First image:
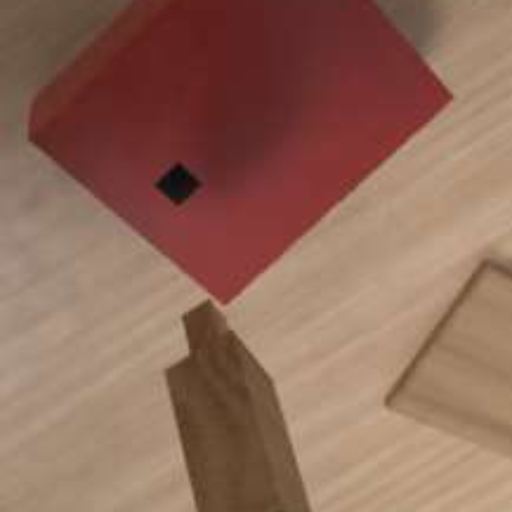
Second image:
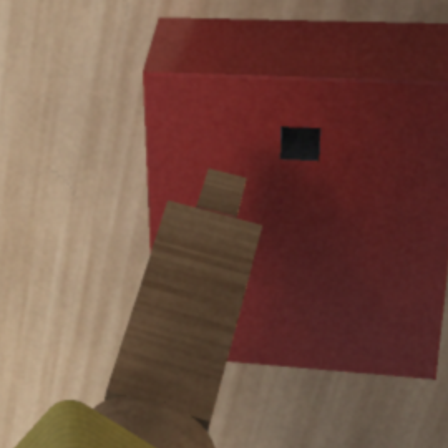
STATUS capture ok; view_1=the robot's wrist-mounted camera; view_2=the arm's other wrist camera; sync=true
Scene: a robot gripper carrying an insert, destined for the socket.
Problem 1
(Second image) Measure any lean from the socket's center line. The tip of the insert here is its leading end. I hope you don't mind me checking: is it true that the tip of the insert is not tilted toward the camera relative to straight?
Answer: Yes
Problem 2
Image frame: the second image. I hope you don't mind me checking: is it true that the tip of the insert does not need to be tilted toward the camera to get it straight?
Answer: No
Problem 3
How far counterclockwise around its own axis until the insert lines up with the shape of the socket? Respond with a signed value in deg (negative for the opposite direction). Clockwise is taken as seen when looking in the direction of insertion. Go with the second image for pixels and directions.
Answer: 10.9
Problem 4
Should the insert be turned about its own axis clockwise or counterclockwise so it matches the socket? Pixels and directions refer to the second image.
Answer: Counterclockwise
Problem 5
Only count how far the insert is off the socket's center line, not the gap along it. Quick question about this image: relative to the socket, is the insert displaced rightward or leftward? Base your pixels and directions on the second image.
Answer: It's displaced leftward.
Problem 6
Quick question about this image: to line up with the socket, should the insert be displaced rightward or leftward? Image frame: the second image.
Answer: It should be displaced rightward.
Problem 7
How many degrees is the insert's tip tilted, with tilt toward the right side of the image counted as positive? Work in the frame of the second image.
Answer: 4.5°
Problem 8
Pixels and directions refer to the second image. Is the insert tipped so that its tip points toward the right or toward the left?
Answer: Its tip points toward the right.
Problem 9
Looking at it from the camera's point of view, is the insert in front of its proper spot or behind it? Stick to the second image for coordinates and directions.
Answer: front
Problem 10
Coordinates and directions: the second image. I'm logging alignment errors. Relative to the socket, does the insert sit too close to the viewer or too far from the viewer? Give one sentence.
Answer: It sits too close to the viewer.
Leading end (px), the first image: (203, 316)
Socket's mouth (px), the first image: (178, 184)
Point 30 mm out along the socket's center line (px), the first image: (209, 298)
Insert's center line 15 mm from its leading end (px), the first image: (226, 400)
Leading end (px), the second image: (224, 188)
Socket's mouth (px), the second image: (300, 143)
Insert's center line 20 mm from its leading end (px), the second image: (187, 313)
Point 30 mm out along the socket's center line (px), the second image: (294, 317)
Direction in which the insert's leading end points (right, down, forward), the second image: [0.28, -0.43, 0.86]
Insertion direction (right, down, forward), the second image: [0.20, -0.47, 0.86]
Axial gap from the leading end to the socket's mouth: 18 mm
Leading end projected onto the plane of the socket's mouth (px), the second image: (236, 98)
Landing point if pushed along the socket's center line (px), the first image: (186, 247)
